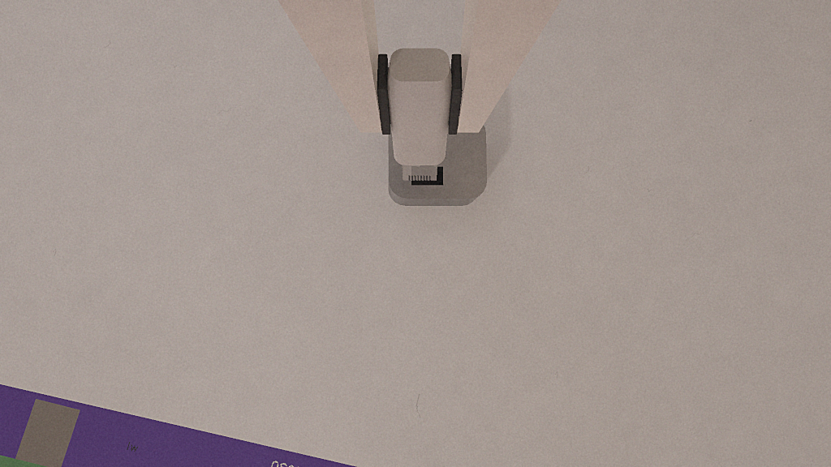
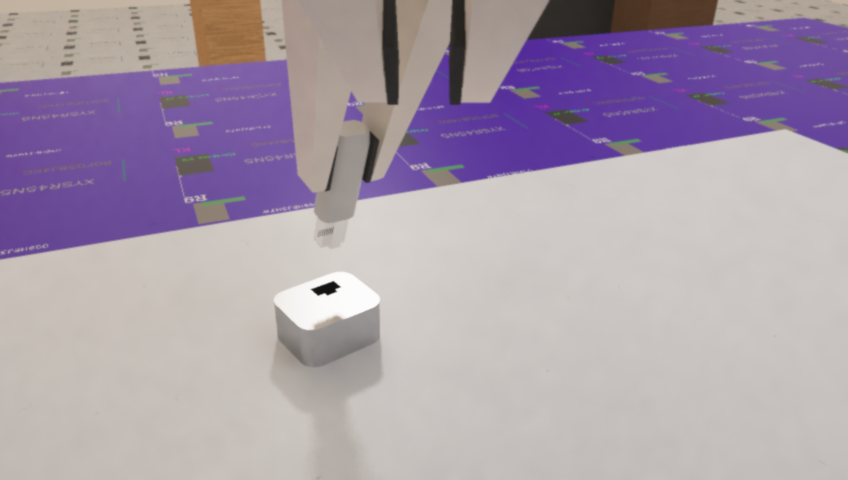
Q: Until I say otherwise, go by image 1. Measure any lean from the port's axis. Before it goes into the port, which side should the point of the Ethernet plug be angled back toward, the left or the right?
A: It should be angled back toward the left.

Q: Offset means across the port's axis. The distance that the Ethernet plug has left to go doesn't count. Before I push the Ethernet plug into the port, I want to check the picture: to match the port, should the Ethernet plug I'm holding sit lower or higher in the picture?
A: higher

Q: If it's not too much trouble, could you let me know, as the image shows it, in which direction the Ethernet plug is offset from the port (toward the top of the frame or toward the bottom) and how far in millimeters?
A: Toward the bottom of the frame, 3.2 mm

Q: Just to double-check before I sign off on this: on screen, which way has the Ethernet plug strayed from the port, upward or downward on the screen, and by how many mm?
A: Downward, 3.2 mm

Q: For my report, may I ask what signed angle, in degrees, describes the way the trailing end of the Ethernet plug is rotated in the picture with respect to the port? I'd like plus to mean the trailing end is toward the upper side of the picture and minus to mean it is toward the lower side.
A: +15°

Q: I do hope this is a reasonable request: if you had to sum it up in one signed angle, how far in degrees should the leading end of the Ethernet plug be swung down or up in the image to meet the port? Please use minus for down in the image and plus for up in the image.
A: +15°

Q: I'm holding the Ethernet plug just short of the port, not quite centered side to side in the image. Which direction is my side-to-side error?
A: Leftward.
